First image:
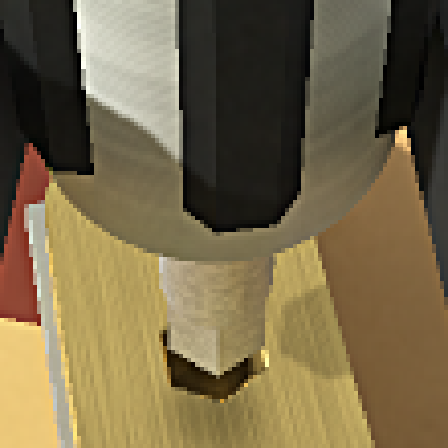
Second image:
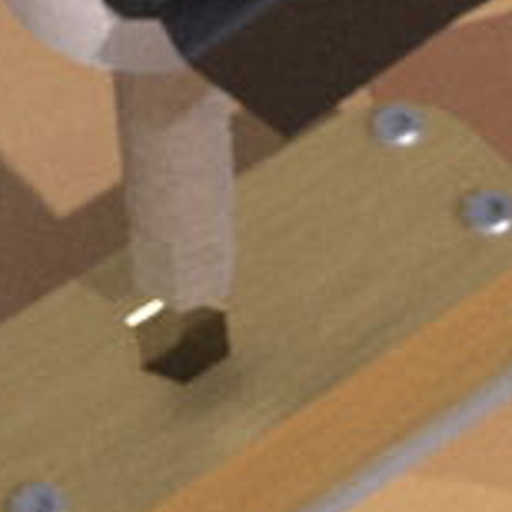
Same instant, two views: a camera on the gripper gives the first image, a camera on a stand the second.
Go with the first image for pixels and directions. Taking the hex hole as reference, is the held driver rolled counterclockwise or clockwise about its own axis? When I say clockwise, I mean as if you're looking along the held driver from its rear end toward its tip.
clockwise
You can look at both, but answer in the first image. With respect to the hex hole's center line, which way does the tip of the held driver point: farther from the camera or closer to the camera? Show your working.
If it were straight, the held driver would be seen about 28° from end-on
It's seen about 24° from end-on
Its rear end leans 28 - 24 = 4° closer to the camera, so its tip points farther from the camera
Answer: farther
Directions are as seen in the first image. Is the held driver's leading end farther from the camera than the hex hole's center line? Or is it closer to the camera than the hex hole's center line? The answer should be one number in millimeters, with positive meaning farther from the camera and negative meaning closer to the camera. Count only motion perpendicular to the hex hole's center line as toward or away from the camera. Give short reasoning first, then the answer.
The first image: tip at [217, 324], hex hole at [212, 348]
The second image: tip at [185, 274], hex hole at [180, 337]
Let g be the gap along the axis, d the offset away from the first image's camera, and s the offset to the right in the first image
s ≈ 0.3 mm
In the first image it looks 1.9 mm out along the axis: 0.46 g + 0.89 d = 1.9
In the second image it looks 5.1 mm out along the axis: 0.62 g - 0.14 d + 0.77 s = 5.1
Solving: g = 7.5 mm, d = -1.7 mm
Answer: -1.7
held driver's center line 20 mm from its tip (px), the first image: [216, 214]
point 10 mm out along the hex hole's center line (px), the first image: [215, 291]
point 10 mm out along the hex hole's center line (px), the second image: [165, 265]
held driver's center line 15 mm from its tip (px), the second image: [176, 159]
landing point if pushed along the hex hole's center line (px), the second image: [196, 328]
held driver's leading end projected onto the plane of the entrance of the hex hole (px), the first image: [215, 365]
